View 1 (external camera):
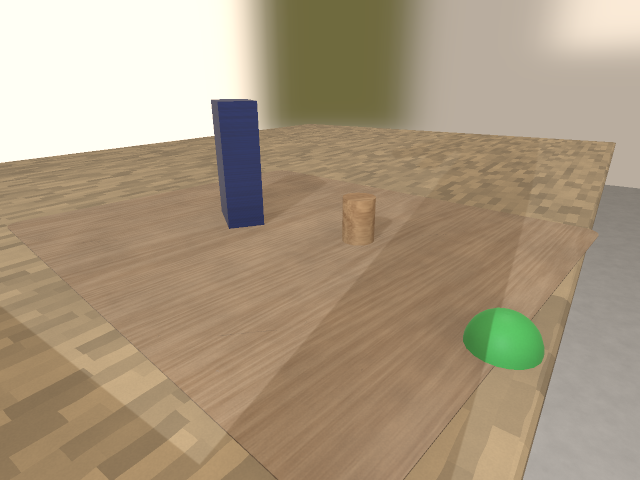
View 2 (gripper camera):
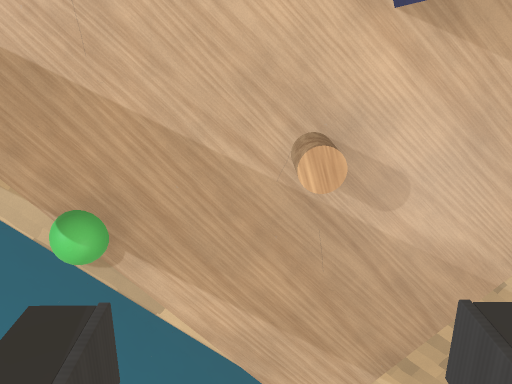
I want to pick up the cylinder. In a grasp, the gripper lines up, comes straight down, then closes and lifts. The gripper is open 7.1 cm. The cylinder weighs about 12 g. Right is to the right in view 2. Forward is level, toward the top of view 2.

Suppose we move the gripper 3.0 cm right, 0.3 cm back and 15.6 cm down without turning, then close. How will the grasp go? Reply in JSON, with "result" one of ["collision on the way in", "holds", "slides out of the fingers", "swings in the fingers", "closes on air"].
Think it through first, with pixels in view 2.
Open fingertips: [251, 163] and [379, 163]
Their height above the table: 2.3 cm
Way in: clear.
The fingers overlap it by 1.3 cm from their tips.
Width at the pads: 2.5 cm
Once gripped, the pads press on it head-on.
Weight: about 12 g
Center of mass: [317, 161], 0.0 cm horizontally from the middle of where it's gripped
The pads can hold that.
Answer: {"result": "holds"}

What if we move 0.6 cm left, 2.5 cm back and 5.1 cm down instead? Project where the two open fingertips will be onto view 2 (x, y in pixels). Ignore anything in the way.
[150, 305] and [358, 303]

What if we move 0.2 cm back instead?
[116, 350] and [448, 347]

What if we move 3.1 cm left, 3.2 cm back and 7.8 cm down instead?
[103, 284] and [279, 282]

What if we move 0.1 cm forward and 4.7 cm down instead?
[158, 242] and [386, 240]
